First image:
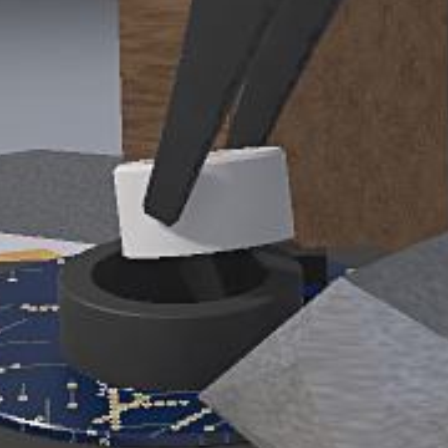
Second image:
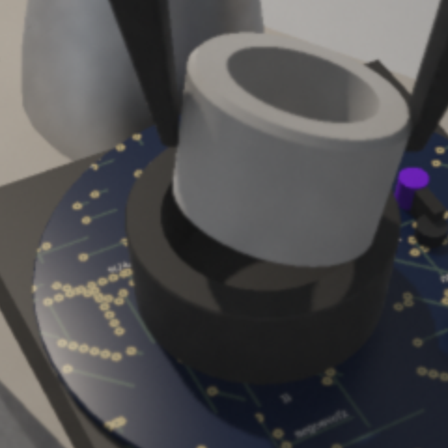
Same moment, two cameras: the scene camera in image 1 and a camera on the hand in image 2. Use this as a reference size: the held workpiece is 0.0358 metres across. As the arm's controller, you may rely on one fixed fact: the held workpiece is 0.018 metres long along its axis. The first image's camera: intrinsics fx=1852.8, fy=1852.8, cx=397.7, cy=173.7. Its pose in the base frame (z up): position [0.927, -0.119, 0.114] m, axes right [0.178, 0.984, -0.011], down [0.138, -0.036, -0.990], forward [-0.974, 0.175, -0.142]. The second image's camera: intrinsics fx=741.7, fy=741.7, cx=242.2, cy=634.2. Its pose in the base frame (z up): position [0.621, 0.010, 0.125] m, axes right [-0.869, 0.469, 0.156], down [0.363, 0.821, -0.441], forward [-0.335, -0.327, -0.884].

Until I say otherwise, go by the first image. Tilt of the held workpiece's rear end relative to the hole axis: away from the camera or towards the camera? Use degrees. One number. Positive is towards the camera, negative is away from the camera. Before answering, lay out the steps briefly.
Leading end at (209, 244)
10 mm back along its center line: (204, 196)
If it were straight, that would be at (208, 198)
The difference has a component of 3.7 px away from the camera
At about 1.5 px/mm, that's 3.7 / 1.5 = 2.5 mm
Its rear end leans asin(2.5 / 10) = 14° that way, so its leading end points towards the camera
=> -14
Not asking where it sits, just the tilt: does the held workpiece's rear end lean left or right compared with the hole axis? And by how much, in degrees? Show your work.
Leading end at (209, 244)
10 mm back along its center line: (204, 196)
If it were straight, that would be at (208, 198)
The difference has a component of 4.8 px left
At about 4.84 px/mm, that's 4.8 / 4.84 = 1.0 mm
Its rear end leans asin(1.0 / 10) = 6° that way, so its leading end points right
=> Left, 6°
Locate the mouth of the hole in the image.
(181, 271)
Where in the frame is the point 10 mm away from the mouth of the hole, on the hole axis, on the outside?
(180, 226)
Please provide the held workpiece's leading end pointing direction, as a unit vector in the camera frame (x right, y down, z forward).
[0.11, 0.99, 0.06]
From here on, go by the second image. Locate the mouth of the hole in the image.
(263, 213)
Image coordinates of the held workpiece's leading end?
(275, 205)
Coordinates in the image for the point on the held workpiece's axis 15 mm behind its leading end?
(298, 108)
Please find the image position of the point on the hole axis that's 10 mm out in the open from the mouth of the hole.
(265, 160)
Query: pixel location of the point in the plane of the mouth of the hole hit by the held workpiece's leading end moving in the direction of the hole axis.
(274, 235)
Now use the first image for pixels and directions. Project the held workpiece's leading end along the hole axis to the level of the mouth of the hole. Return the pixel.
(209, 271)
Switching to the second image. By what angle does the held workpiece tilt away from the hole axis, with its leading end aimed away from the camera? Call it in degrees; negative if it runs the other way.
-12
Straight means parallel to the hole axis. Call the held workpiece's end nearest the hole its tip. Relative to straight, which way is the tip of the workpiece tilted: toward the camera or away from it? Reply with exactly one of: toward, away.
toward
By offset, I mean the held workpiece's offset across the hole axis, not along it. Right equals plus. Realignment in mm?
-2.2 mm
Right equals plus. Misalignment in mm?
2.2 mm
